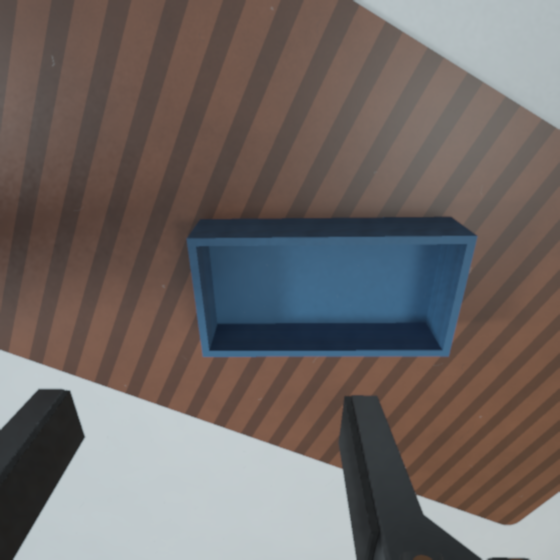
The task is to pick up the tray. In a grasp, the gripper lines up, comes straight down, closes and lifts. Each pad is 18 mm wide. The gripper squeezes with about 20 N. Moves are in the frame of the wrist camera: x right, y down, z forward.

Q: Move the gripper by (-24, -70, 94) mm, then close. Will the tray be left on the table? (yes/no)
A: yes
